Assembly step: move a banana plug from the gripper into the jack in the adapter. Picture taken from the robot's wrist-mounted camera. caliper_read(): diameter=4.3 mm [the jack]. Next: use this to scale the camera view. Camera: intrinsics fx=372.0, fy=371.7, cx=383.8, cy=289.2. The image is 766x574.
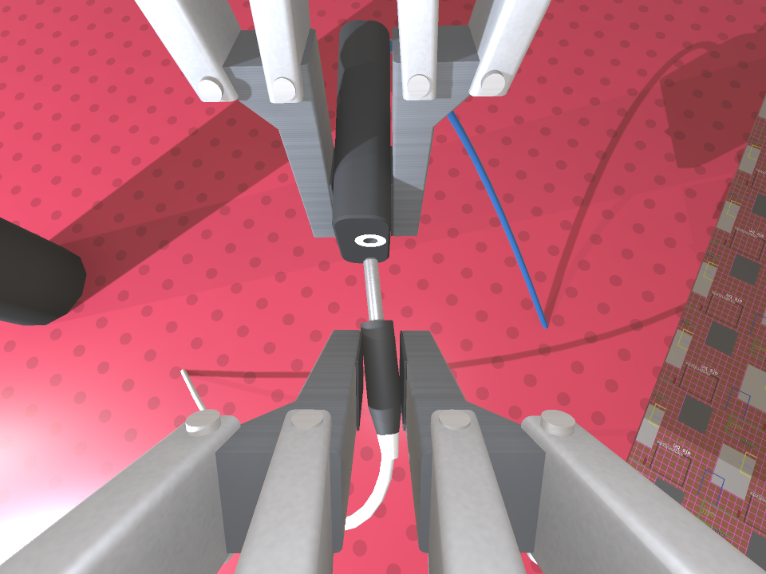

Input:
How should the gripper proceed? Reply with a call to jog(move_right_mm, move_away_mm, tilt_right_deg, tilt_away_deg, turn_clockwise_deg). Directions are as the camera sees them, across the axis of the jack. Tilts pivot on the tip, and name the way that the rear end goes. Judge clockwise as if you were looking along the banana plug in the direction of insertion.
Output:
jog(0.0, 0.0, -6, -3, 0)
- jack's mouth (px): (370,240)
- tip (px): (370,259)
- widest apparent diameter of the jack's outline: 15 px
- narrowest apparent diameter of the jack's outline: 6 px
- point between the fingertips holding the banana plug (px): (381,359)
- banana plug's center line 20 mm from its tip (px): (377,330)
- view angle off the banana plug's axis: 74°
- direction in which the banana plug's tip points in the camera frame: [-0.11, -0.97, 0.20]
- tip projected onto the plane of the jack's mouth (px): (370,240)
